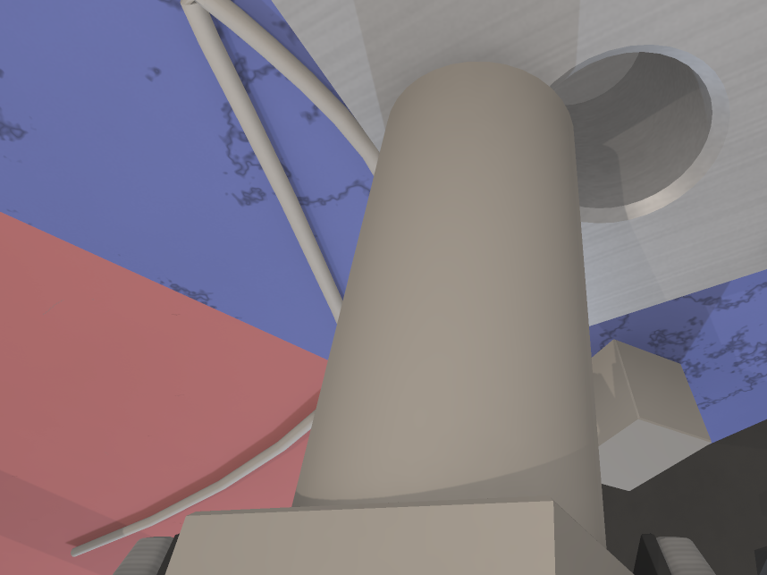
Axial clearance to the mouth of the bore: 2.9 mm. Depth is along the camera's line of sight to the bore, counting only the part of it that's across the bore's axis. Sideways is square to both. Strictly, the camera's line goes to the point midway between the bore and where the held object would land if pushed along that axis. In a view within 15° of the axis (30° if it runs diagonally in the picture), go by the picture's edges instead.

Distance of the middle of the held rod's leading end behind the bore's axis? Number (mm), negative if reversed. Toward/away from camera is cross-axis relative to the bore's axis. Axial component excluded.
-11.0

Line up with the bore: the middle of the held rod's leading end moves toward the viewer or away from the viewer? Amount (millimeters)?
11.0 mm away

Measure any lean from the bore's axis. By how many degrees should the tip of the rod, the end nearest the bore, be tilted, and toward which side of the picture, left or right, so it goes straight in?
9.1° to the left

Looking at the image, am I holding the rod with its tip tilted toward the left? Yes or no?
No

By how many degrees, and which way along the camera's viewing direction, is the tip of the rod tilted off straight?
4.9° toward the camera

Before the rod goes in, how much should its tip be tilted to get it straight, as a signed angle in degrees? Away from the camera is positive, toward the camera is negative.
+4.9°

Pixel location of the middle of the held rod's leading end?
(478, 144)

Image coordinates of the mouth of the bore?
(621, 144)

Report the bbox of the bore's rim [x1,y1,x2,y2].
[529, 58, 716, 214]

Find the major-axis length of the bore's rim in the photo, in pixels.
195

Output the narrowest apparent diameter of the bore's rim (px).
146

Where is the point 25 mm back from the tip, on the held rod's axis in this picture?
(467, 264)

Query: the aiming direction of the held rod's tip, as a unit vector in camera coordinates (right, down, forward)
[0.11, -0.77, 0.63]

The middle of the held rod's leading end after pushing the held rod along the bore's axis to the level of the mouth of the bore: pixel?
(477, 134)

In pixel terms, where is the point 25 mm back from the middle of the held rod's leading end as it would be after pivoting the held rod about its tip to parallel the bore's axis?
(491, 247)
